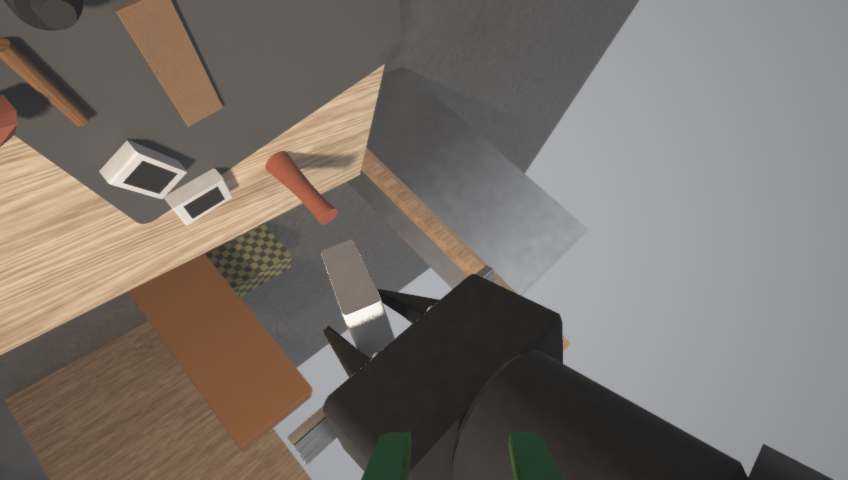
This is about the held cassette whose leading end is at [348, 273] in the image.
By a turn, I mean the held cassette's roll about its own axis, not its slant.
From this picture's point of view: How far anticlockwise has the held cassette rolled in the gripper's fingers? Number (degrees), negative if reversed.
-23
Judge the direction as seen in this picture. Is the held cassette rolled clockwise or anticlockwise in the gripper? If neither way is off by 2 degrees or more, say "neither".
clockwise
